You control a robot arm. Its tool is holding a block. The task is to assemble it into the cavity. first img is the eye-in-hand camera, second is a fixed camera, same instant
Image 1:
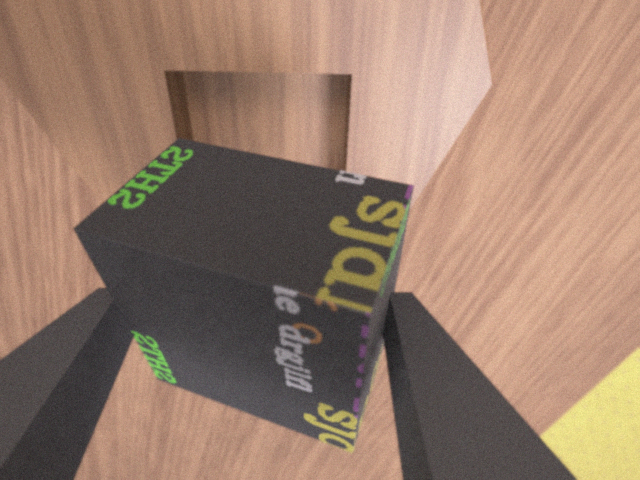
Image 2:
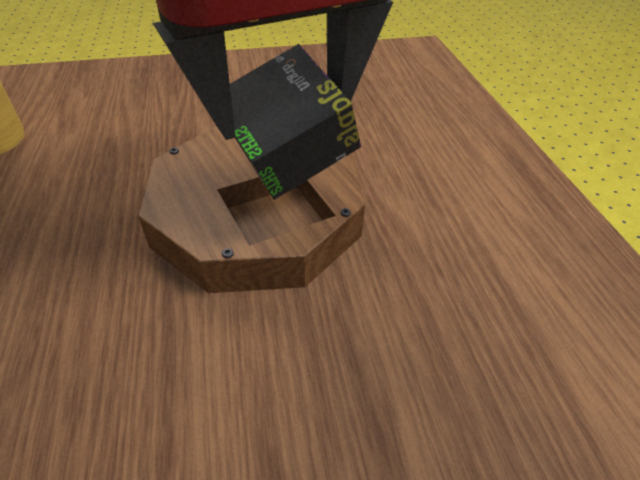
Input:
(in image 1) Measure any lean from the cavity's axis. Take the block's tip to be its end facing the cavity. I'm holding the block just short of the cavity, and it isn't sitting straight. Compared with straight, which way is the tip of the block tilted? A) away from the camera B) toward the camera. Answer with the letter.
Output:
B
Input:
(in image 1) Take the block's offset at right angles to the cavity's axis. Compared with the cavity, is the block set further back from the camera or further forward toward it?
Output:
Further back
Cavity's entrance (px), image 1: (263, 159)
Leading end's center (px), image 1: (294, 248)
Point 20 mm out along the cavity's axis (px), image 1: (255, 190)
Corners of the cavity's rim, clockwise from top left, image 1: (163, 70), (352, 74), (342, 230), (193, 227)
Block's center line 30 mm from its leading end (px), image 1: (233, 354)
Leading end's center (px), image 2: (294, 141)
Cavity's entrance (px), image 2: (274, 202)
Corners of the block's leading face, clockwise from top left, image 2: (233, 136), (313, 89), (361, 147), (274, 200)
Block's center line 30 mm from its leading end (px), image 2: (277, 99)
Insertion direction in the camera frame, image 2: [-0.02, 0.70, 0.72]
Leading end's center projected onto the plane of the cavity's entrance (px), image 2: (296, 201)
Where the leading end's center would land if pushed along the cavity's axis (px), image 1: (300, 174)
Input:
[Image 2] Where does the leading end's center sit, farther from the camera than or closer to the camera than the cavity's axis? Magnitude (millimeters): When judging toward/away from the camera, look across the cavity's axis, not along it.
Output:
Farther, 0.1 mm
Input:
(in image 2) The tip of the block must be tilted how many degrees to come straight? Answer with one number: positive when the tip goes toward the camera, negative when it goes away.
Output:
+16°
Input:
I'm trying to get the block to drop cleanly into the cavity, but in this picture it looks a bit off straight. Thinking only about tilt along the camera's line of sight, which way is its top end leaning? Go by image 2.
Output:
Toward the camera
